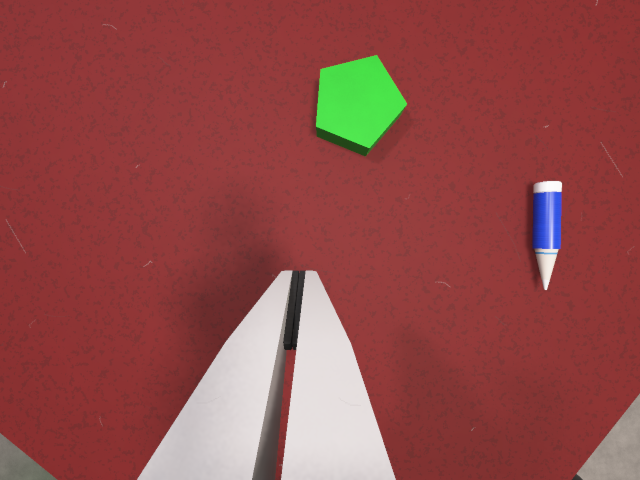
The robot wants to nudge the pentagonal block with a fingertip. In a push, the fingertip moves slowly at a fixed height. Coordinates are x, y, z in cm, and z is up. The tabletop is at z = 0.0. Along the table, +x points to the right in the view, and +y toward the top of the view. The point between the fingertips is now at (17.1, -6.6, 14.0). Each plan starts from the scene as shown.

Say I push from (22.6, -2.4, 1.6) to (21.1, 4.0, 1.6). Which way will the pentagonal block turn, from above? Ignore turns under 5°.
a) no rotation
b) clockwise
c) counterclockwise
a

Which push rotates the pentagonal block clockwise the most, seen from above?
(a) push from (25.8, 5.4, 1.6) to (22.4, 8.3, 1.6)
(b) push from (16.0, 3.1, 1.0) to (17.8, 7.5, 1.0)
(b)
